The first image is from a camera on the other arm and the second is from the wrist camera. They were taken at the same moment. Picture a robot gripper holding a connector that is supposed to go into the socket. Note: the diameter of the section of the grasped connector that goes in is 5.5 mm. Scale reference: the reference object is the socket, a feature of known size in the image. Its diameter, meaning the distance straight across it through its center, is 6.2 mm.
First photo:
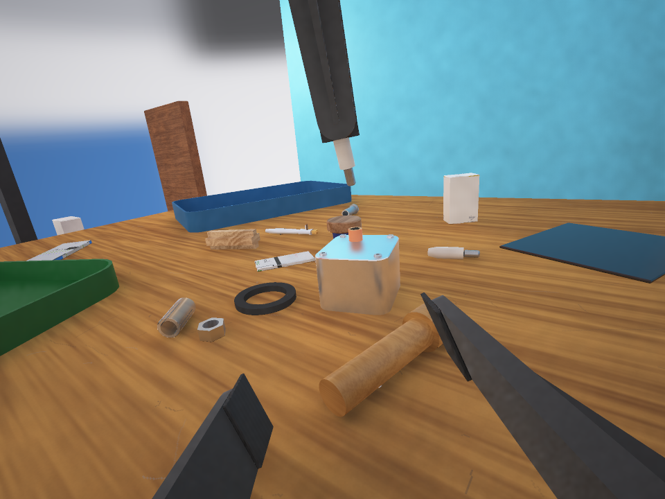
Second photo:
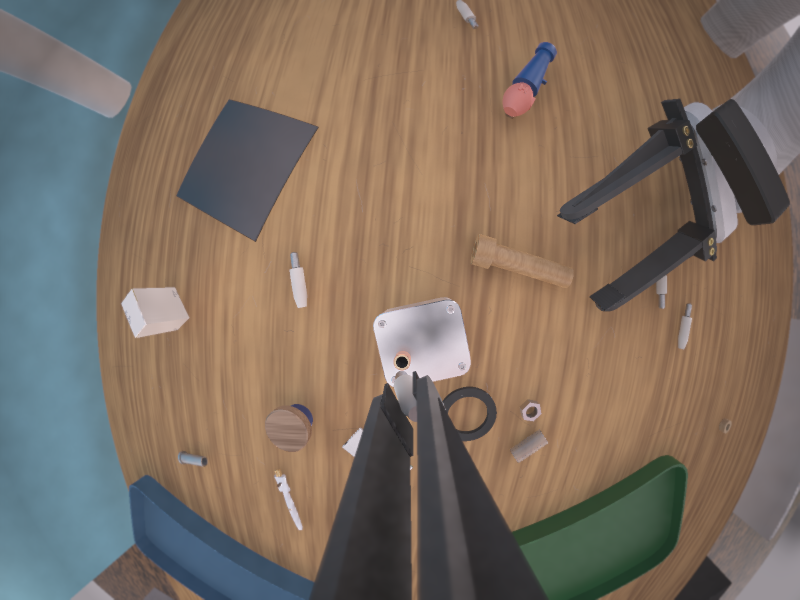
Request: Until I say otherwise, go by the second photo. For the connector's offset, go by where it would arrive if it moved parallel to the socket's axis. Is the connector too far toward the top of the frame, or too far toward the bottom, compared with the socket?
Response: Too far toward the top

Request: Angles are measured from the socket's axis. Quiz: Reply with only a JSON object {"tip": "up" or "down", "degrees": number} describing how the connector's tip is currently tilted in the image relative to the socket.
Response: {"tip": "up", "degrees": 3}

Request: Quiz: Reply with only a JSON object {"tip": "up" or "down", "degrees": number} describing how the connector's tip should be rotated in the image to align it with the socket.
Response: {"tip": "down", "degrees": 3}

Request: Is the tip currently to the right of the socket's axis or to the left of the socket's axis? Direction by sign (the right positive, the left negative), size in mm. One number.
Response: 1.8

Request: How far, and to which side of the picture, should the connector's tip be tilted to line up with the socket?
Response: 13° to the right

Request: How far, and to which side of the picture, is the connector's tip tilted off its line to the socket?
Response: 13° to the left
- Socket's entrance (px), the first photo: [355, 228]
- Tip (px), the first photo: [351, 184]
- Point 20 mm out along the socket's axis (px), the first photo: [352, 197]
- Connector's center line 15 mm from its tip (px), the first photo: [346, 160]
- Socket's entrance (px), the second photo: [401, 362]
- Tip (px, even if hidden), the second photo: [401, 376]
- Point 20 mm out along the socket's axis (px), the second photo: [398, 372]
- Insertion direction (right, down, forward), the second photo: [0.08, -0.05, 1.00]
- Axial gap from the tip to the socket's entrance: 27.7 mm
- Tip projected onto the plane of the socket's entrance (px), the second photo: [405, 360]
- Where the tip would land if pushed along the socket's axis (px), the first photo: [354, 229]
